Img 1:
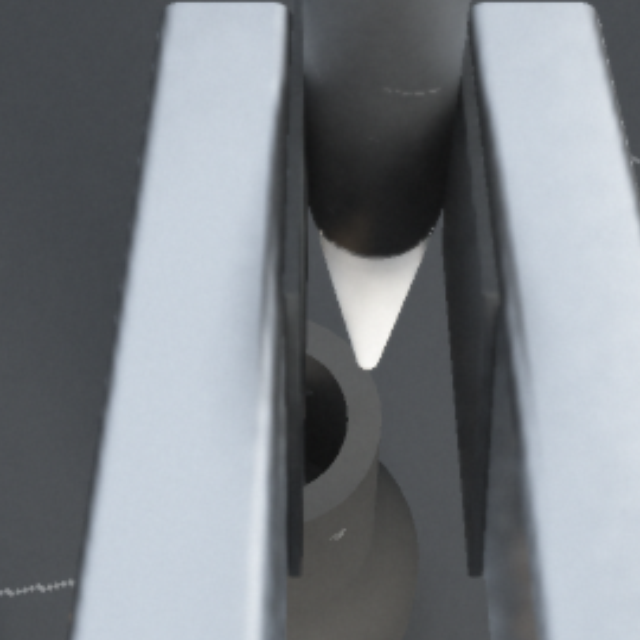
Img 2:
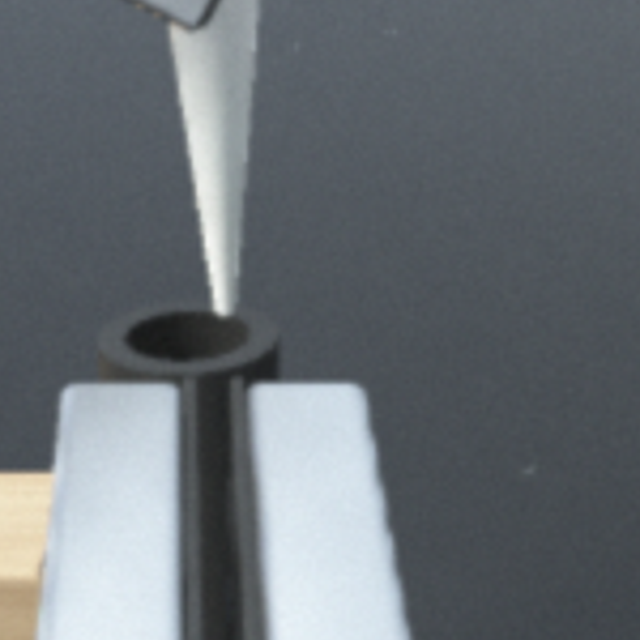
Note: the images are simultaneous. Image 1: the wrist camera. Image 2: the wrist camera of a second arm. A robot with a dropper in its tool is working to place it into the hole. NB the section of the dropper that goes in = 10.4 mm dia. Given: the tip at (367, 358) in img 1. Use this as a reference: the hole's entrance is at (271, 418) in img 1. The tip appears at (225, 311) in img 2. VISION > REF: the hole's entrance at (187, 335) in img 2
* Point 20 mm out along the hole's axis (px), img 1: (265, 350)
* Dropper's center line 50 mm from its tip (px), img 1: (378, 132)
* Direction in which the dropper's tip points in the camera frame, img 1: [0.00, 0.45, 0.89]
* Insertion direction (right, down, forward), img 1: [0.00, 0.45, 0.89]
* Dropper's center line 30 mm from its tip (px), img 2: (214, 44)
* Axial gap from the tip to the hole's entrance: 6.6 mm
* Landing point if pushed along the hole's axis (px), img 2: (228, 365)
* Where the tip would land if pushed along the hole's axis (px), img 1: (366, 380)
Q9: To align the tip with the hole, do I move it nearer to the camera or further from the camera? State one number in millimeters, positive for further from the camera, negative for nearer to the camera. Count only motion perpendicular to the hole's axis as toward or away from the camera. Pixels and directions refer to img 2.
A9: 9.0
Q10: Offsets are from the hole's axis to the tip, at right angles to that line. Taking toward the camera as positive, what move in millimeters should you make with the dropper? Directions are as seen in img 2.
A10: -9.0 mm
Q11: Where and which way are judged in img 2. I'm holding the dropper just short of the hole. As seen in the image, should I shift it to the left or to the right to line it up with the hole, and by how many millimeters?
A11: To the left, 4.5 mm
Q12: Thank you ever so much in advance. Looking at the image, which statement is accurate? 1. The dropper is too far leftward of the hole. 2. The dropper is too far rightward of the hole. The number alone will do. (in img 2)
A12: 2
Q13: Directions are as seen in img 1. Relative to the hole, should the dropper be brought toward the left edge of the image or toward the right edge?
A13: It should be brought toward the left edge.
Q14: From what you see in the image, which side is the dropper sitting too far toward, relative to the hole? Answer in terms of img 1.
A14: The right
